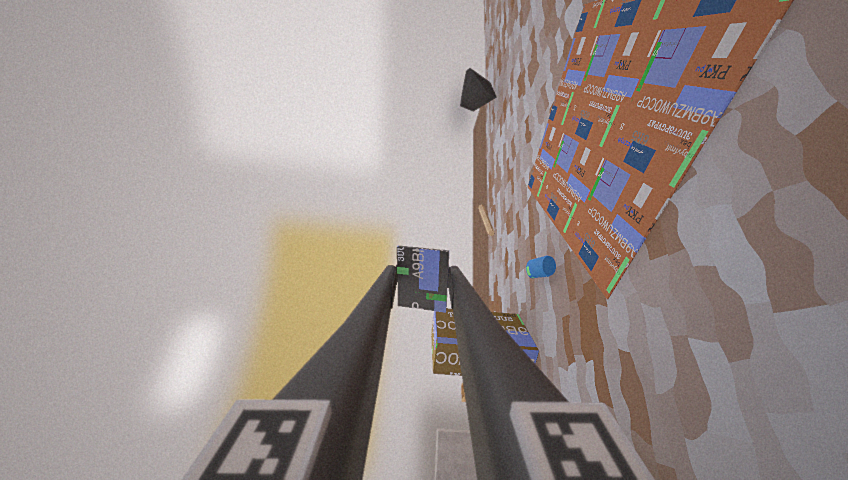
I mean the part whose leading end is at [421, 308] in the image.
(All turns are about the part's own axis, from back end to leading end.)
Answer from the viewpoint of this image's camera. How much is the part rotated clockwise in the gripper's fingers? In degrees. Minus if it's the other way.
+11
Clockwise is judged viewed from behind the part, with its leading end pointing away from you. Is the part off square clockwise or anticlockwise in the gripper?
Clockwise
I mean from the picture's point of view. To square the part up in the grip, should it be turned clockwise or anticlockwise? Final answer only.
Anticlockwise
